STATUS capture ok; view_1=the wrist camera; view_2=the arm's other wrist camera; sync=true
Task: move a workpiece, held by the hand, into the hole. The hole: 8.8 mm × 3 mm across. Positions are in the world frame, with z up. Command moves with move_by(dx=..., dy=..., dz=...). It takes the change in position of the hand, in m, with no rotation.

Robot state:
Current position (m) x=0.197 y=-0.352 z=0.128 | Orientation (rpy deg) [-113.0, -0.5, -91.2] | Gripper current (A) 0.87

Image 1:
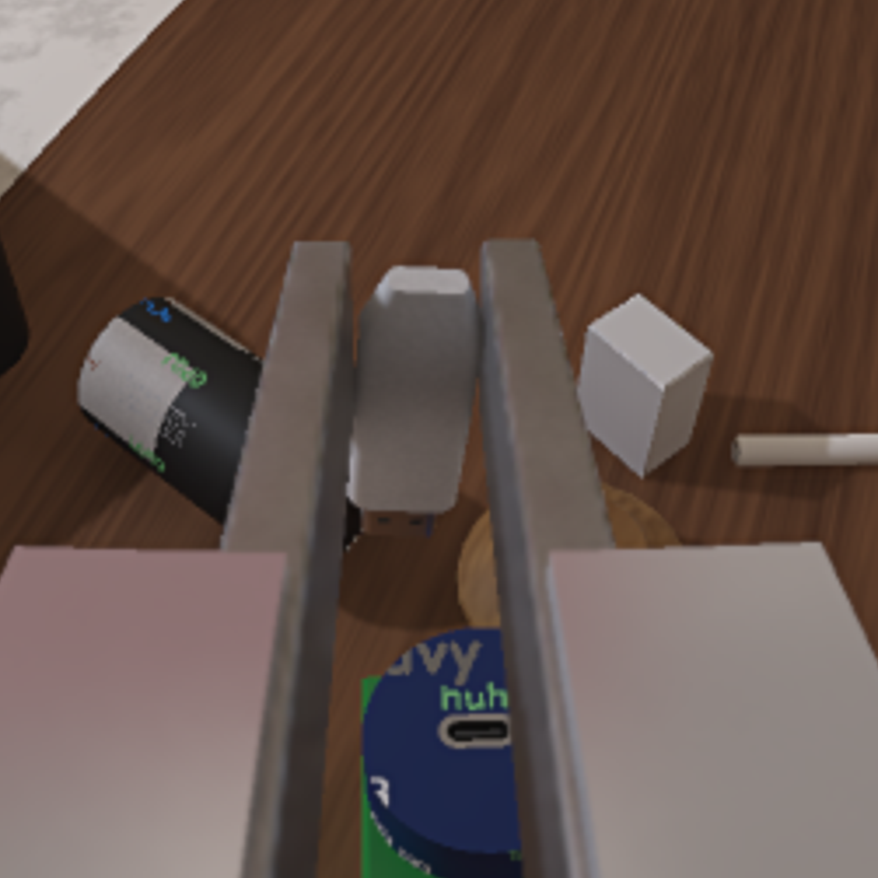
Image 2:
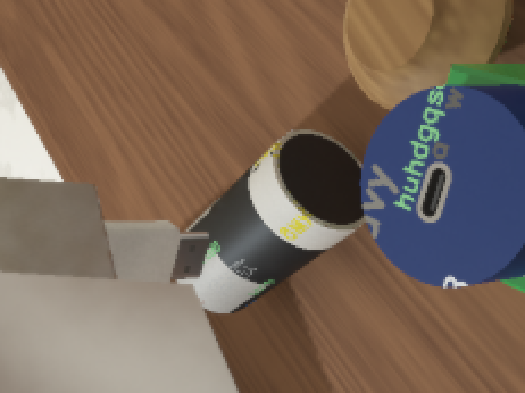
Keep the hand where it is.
move_by(dx=0.000, dy=0.000, dz=0.000)
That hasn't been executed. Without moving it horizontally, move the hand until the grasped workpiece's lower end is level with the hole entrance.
move_by(dx=0.000, dy=0.000, dz=-0.042)
